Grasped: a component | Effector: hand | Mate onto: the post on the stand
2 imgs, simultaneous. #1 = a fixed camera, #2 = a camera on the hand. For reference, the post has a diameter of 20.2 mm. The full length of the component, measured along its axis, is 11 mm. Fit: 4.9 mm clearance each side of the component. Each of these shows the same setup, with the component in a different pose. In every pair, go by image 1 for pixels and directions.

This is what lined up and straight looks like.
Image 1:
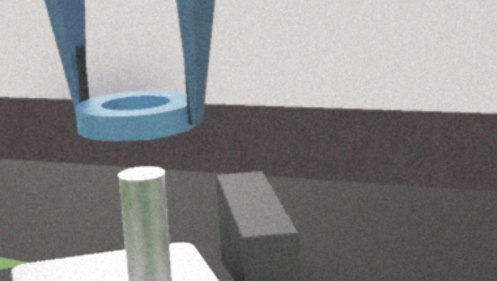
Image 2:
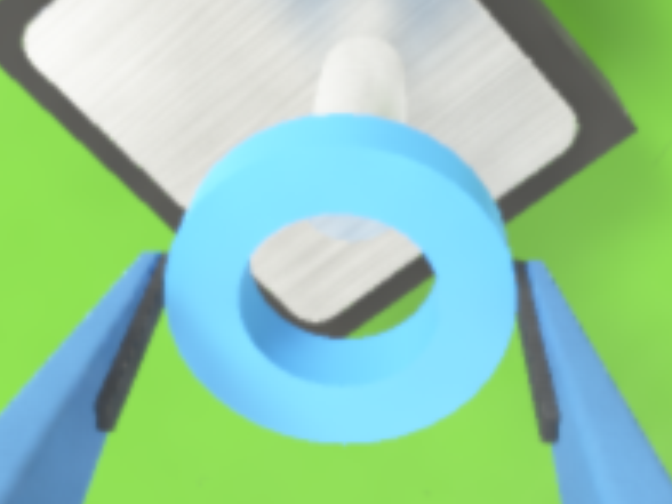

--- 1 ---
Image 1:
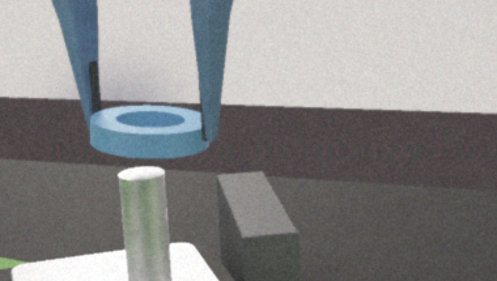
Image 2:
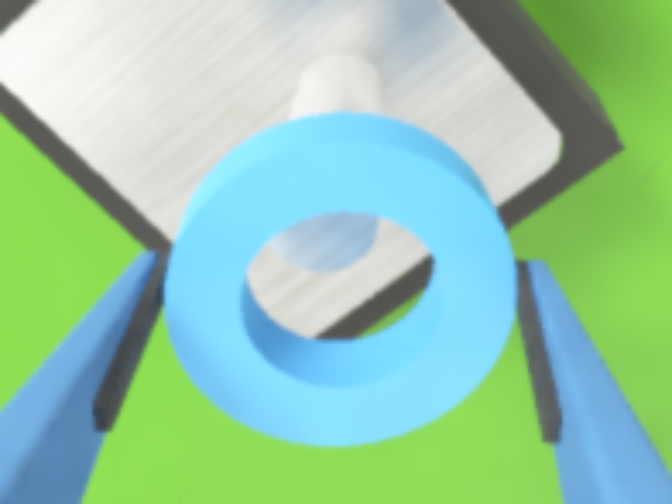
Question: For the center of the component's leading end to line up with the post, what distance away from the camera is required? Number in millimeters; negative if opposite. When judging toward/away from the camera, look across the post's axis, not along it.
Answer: +0.9

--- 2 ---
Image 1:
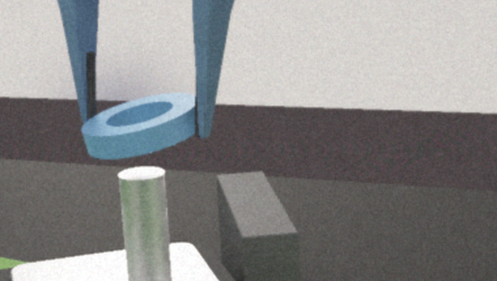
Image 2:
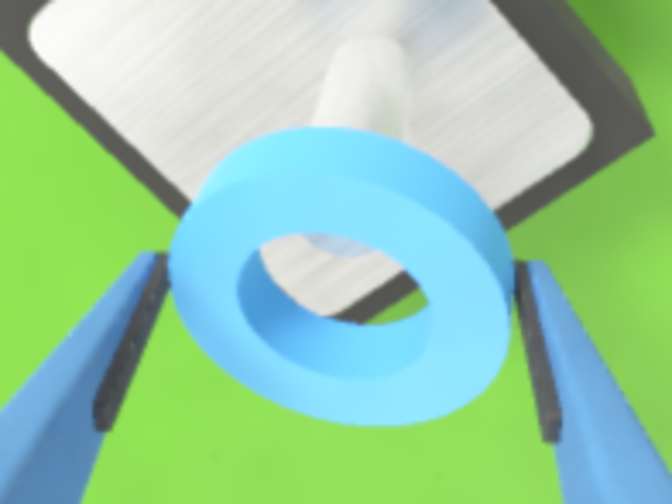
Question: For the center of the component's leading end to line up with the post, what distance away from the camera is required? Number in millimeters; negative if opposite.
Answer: -0.5

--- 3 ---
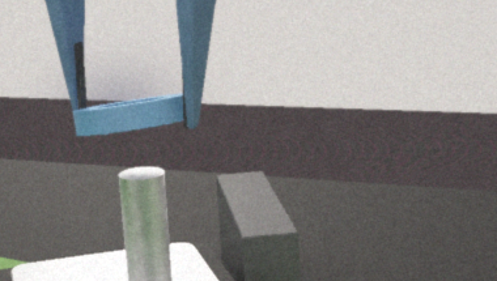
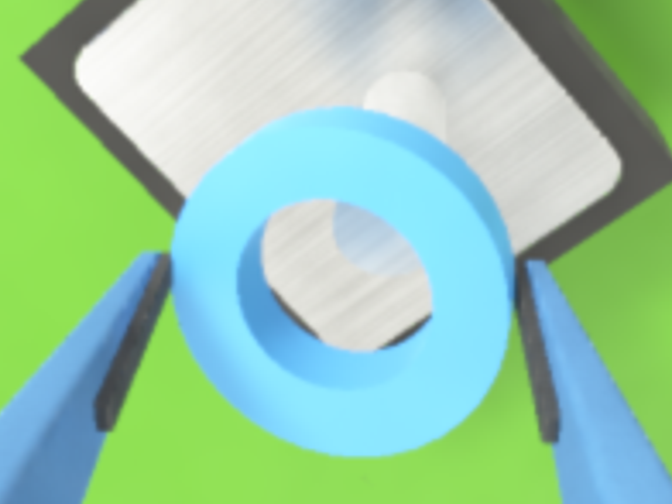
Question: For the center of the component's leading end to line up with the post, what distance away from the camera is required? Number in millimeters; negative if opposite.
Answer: -6.2
